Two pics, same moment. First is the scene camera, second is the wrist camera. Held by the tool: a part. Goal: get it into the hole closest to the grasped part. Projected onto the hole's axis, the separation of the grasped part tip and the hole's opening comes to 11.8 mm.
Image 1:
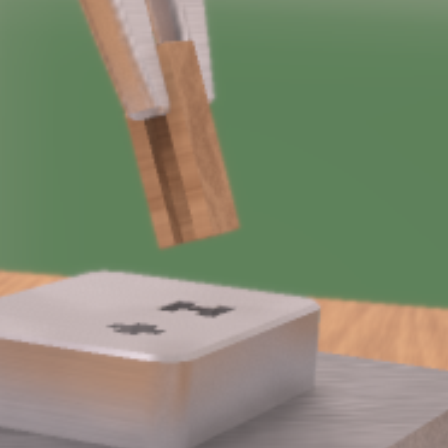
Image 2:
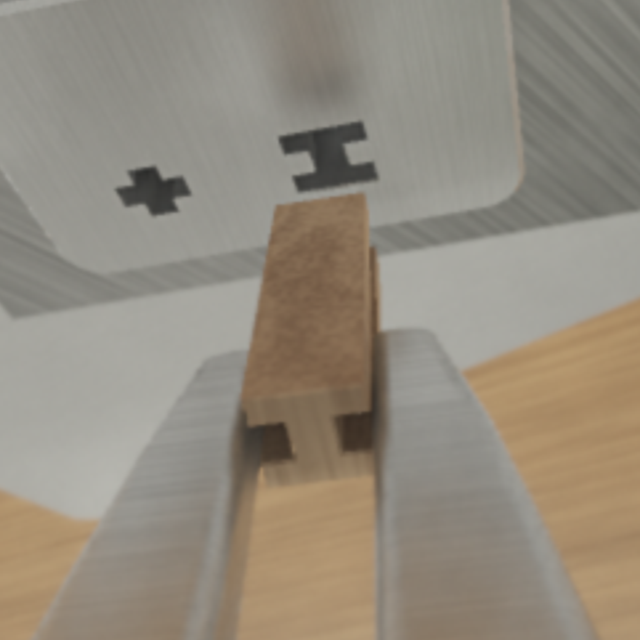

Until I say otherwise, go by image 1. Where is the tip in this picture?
(200, 238)
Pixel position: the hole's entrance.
(196, 308)
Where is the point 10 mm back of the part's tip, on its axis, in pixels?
(185, 179)
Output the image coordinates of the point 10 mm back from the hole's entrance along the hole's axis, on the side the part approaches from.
(199, 249)
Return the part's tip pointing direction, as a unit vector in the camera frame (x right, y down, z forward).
[0.25, 0.96, 0.12]
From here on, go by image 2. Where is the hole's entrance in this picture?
(329, 159)
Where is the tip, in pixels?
(328, 235)
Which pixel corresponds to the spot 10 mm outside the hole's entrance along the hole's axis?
(332, 221)
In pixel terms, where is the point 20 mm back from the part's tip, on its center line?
(320, 347)
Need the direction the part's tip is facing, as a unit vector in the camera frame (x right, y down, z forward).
[0.01, -0.45, 0.90]
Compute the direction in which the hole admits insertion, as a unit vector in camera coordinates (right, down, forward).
[-0.06, -0.71, 0.70]
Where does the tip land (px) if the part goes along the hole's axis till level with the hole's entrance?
(324, 161)
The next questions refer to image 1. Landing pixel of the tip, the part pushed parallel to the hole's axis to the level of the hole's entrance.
(195, 309)
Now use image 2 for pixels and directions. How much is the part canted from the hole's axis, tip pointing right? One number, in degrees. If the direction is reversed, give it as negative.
4
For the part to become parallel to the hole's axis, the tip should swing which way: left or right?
left
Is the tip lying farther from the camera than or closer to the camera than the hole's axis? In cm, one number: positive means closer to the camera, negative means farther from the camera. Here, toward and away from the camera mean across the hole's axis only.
0.0
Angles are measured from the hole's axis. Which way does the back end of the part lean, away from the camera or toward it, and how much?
Toward the camera, 19 degrees.
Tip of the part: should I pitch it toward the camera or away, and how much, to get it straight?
Toward, 19°
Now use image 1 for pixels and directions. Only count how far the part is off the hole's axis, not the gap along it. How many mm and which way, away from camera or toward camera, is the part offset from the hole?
1 mm toward the camera.
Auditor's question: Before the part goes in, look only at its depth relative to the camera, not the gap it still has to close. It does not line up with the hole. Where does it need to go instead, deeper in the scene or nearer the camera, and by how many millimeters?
Deeper in the scene, 1 mm
